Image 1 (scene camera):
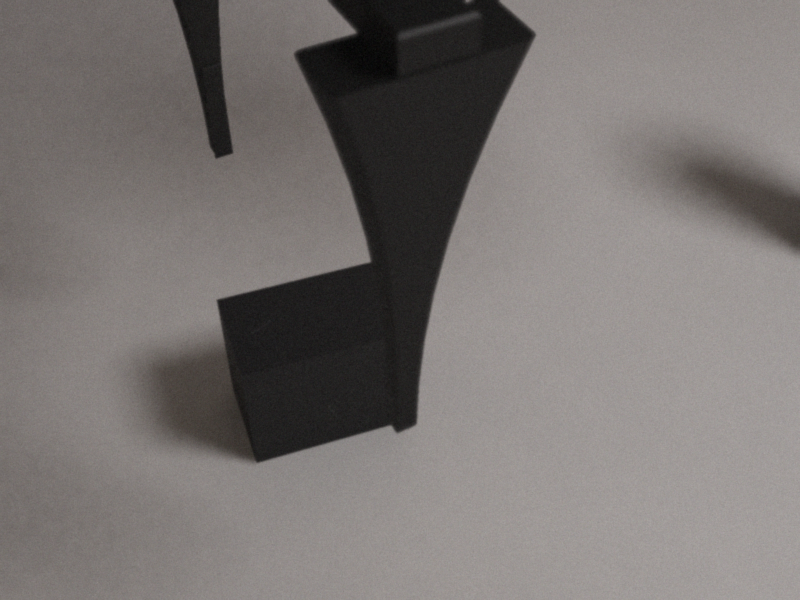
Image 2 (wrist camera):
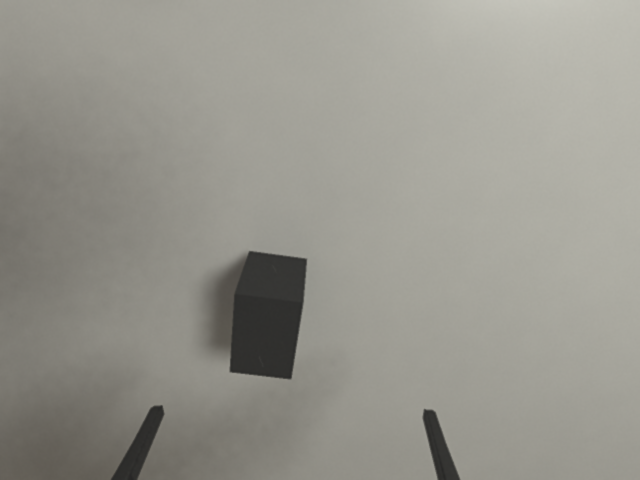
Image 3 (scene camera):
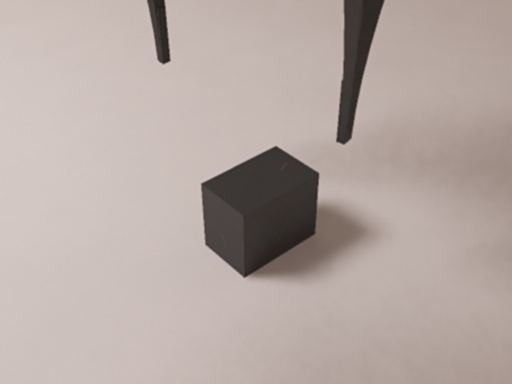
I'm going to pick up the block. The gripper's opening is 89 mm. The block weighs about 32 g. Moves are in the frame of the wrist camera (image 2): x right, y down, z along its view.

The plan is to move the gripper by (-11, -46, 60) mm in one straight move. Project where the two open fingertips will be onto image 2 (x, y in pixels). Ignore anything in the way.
(187, 265) and (369, 267)

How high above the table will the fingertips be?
-12 mm

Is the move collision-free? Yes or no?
No

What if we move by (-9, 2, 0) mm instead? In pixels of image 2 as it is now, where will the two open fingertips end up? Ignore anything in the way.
(137, 414) and (396, 418)

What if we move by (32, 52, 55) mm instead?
(273, 470) and (460, 473)

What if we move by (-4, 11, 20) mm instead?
(173, 415) and (401, 419)

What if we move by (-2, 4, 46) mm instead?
(198, 377) and (393, 379)
